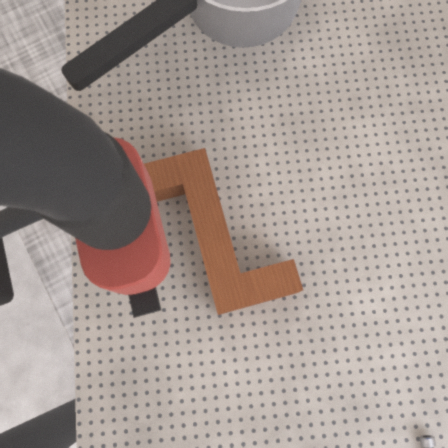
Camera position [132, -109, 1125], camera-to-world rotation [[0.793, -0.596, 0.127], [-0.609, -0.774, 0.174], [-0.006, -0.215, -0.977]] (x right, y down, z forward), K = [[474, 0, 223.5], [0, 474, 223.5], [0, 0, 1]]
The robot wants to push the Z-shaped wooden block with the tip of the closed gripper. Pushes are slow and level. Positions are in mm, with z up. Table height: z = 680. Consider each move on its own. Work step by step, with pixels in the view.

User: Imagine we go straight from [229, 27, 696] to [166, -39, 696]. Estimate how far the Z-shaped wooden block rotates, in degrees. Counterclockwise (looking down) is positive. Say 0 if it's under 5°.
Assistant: Center of mass: [211, 231]
Path: [220, 150] to [209, 243]
Looking along the push, its line passes 1 mm right of the center of mass.
The fingertip meets that side 69° from head-on, so it slides along it, and the force ends up right of the center of mass.
That turns it counterclockwise.
Answer: 8

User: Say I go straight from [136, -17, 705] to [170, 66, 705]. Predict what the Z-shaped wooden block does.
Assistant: Center of mass: [211, 231]
Path: [167, 242] to [144, 152]
Looking along the push, its line passes 41 mm left of the center of mass.
Pushing on the left turns it clockwise.
Answer: It slides, and turns clockwise by about 15° (seen from above).

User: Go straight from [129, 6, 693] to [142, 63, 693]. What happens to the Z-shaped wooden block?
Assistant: Center of mass: [211, 231]
Path: [148, 230] to [125, 176]
Looking along the push, its line passes 53 mm left of the center of mass.
Pushing on the left turns it clockwise.
Answer: It slides, and turns clockwise by about 15° (seen from above).
